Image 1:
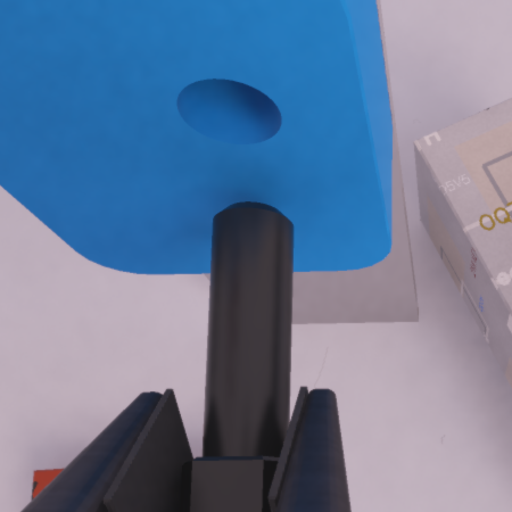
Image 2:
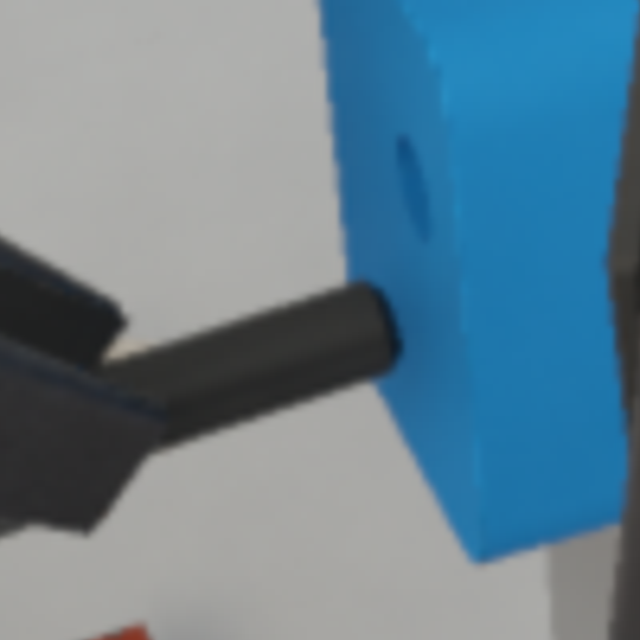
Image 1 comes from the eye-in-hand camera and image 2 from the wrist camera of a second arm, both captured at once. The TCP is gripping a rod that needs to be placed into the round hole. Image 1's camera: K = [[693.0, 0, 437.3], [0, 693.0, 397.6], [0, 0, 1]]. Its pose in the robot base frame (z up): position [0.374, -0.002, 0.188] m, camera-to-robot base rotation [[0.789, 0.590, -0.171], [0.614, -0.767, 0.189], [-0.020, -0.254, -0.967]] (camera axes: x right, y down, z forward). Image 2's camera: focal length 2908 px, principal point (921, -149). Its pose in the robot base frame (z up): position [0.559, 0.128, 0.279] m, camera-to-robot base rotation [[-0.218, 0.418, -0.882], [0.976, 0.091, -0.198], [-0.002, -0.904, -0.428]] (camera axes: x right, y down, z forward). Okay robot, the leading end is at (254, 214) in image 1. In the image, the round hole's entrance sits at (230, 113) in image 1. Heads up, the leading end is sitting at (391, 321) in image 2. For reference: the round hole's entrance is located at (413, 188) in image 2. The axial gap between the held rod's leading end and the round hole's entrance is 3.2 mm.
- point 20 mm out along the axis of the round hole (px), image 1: (218, 278)
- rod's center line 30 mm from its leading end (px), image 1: (246, 437)
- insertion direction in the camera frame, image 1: [-0.01, -0.97, 0.25]
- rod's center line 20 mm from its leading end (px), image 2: (201, 384)
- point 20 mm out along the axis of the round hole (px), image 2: (217, 236)
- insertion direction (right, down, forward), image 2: [0.90, -0.19, 0.40]
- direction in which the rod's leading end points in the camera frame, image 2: [0.90, -0.26, 0.36]
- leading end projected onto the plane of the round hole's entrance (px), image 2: (421, 313)
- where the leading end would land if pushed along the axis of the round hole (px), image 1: (255, 192)
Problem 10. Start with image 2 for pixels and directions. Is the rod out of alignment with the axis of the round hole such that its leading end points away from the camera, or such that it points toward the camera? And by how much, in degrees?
toward, 2.5 degrees
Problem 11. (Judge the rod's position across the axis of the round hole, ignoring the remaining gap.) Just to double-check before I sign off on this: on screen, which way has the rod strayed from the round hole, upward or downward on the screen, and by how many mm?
Downward, 12.6 mm
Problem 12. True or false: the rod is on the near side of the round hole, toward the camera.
False
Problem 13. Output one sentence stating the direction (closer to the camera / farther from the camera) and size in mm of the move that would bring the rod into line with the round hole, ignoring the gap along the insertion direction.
Move it 10.3 mm closer to the camera.
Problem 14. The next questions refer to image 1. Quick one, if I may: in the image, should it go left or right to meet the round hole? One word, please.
left
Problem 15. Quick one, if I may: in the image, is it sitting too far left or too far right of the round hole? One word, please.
right
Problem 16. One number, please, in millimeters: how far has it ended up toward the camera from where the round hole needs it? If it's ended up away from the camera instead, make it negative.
-15.9 mm
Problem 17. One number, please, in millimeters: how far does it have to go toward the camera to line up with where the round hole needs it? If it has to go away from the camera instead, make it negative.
+15.9 mm
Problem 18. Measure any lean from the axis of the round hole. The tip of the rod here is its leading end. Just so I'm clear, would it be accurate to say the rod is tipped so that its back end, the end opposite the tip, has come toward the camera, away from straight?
No
